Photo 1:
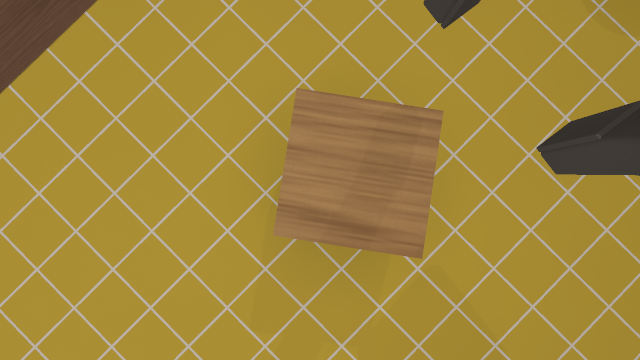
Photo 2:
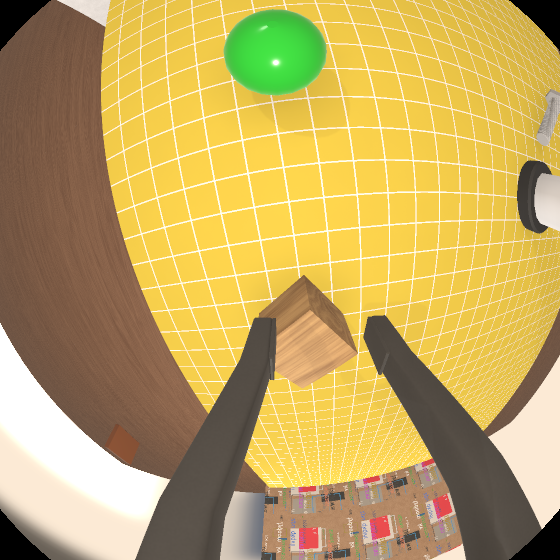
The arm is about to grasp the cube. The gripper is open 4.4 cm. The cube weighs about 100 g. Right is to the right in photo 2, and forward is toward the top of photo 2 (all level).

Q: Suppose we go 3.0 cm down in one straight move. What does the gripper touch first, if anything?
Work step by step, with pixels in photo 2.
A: Path of the gripper's tip: (322, 328) to (315, 297)
Height above the table: 8.7 cm to 5.7 cm
Nothing is in the way.
Answer: Nothing
